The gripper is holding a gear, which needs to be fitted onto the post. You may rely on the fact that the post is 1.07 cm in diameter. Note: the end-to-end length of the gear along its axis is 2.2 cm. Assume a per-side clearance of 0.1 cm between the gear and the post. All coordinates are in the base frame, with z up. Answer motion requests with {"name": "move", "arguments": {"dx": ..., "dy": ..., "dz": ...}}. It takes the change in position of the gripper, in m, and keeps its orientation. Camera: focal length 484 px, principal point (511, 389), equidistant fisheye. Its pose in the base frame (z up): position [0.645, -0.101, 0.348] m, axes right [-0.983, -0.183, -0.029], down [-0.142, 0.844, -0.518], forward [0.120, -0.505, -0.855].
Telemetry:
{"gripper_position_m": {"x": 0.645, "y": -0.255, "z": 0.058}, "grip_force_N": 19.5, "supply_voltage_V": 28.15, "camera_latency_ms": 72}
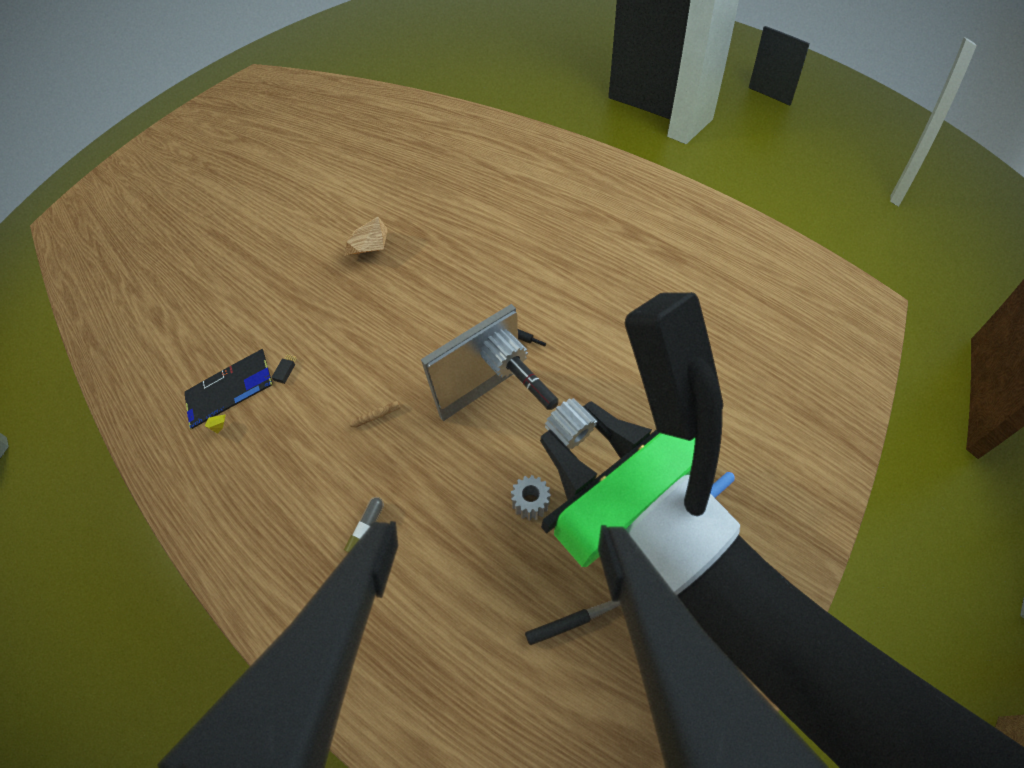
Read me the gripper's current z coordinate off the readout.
0.058
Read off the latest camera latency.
72 ms
